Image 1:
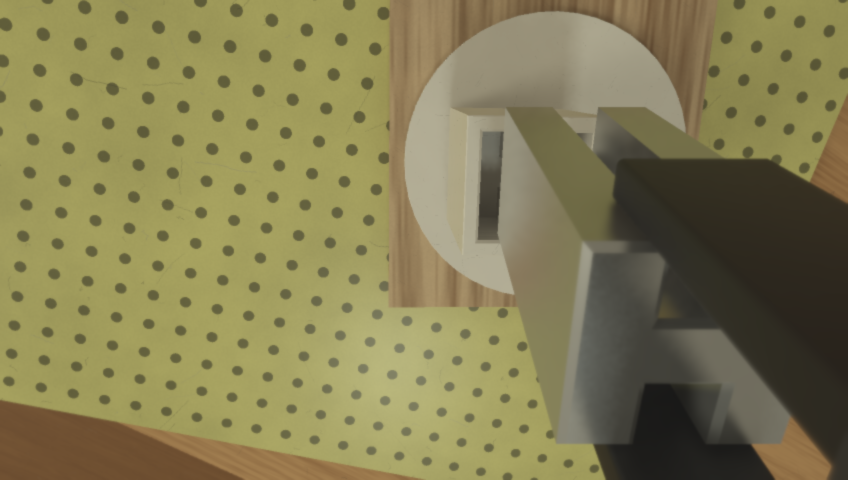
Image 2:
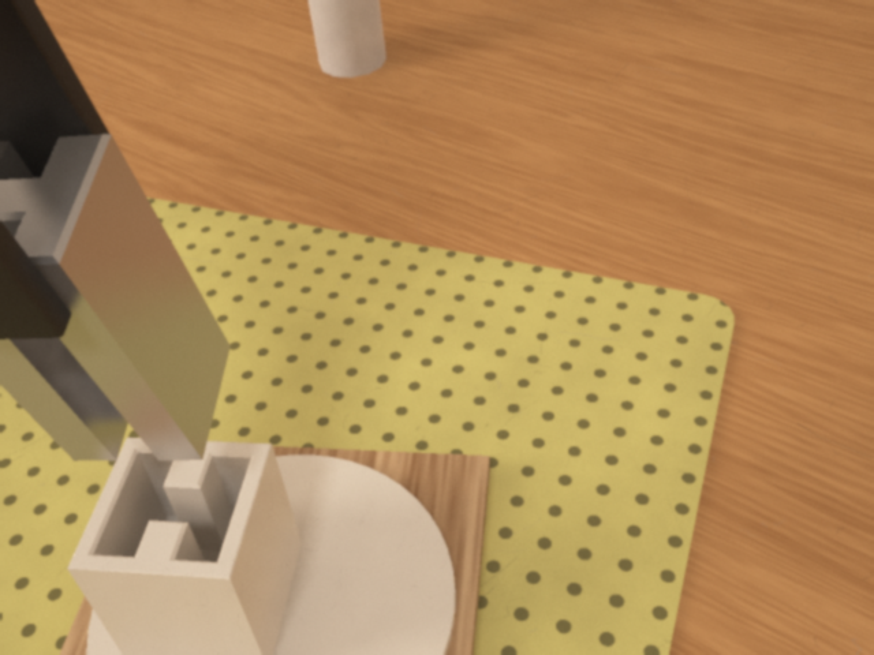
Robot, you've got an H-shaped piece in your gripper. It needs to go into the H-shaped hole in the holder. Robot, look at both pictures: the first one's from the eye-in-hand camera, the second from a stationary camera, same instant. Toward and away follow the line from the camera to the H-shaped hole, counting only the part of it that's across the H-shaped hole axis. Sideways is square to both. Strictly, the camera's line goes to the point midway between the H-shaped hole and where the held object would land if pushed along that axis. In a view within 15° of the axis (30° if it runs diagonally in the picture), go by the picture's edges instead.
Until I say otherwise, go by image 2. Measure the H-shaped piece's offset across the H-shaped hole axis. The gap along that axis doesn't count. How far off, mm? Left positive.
-6 mm
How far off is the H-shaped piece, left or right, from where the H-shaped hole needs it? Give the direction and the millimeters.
6 mm right
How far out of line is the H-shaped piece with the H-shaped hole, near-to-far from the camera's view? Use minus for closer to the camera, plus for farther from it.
+8 mm
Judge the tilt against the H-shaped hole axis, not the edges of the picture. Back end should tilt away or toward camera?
away
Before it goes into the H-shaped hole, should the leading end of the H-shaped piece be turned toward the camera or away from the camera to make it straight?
toward
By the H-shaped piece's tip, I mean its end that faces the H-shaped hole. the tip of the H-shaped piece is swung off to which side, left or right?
right
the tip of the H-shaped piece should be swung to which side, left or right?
left
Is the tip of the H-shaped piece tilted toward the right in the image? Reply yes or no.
yes
